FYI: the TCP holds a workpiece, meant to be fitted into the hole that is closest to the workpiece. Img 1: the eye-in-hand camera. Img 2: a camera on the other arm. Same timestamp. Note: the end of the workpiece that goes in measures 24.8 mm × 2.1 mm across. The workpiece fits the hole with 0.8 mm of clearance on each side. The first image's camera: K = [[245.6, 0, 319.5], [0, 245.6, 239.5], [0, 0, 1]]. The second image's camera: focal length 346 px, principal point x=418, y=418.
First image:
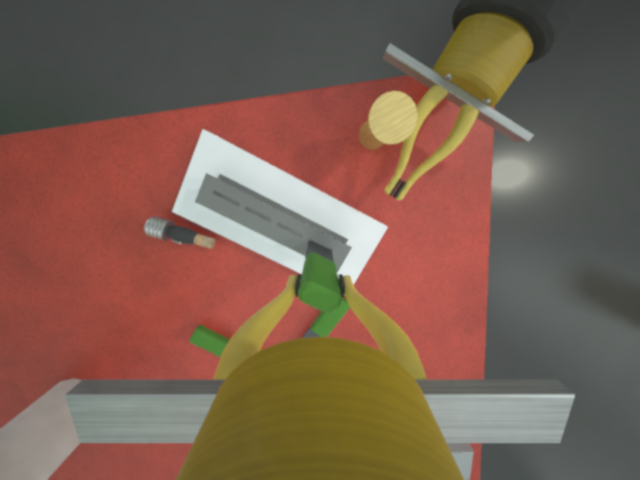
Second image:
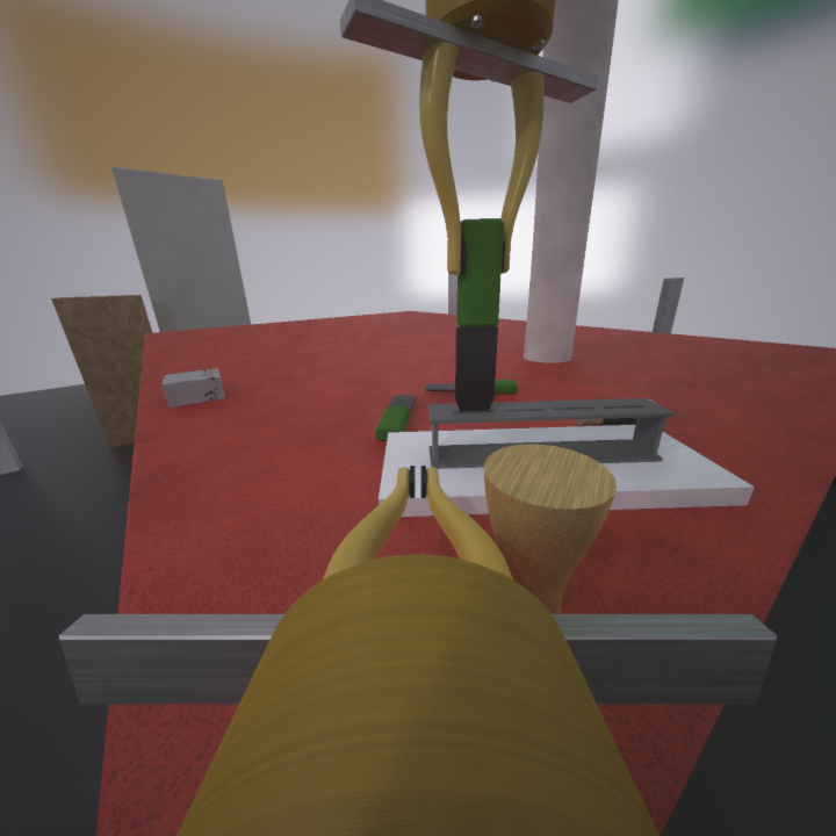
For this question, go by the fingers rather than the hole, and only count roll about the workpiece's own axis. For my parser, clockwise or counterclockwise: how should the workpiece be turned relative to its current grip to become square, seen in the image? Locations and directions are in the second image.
counterclockwise
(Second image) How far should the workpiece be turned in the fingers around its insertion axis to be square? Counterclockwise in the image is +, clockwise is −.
27°
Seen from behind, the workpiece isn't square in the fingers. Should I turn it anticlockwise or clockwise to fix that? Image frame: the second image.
anticlockwise
